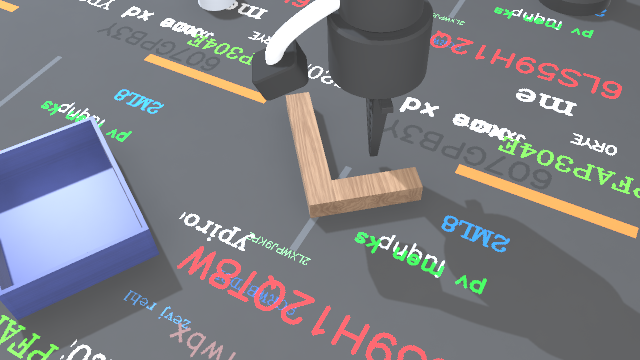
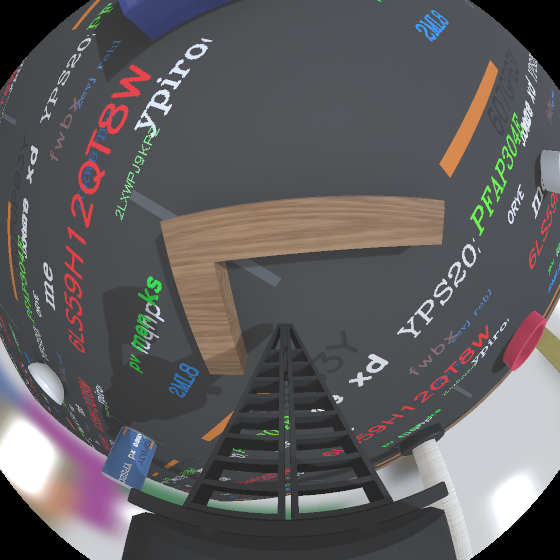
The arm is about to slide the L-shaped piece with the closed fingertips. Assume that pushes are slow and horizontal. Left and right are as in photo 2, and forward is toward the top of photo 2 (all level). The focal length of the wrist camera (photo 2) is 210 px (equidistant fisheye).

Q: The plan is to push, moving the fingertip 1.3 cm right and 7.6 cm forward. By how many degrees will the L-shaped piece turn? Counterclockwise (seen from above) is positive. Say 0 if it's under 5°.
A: 8

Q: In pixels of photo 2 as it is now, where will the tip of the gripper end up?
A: [315, 188]

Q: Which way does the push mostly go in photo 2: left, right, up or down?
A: up

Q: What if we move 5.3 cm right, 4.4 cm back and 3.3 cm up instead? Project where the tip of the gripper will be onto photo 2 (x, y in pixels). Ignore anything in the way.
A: [368, 409]

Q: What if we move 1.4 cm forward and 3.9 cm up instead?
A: [286, 359]
